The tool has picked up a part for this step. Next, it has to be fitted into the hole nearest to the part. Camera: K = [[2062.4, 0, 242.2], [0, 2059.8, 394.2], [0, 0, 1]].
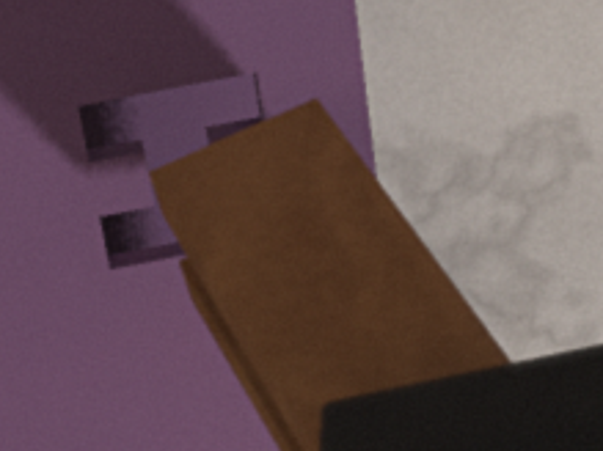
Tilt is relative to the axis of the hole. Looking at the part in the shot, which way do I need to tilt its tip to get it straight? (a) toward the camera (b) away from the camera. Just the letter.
b
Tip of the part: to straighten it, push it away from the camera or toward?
Away
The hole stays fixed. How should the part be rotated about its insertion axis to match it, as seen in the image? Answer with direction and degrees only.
clockwise 9 degrees
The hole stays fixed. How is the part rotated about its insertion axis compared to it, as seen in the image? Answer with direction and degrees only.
counterclockwise 9 degrees
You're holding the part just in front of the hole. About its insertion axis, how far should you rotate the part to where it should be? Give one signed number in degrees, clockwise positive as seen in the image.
+9°
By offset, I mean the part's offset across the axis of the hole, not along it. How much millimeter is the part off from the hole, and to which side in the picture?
5.5 mm to the right
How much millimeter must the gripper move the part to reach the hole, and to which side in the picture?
5.5 mm to the left
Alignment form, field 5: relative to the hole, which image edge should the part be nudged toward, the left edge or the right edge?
Left edge
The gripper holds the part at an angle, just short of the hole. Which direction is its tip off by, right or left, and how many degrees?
Left, 9 degrees
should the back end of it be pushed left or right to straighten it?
left
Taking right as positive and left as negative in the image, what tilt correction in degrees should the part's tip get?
9°
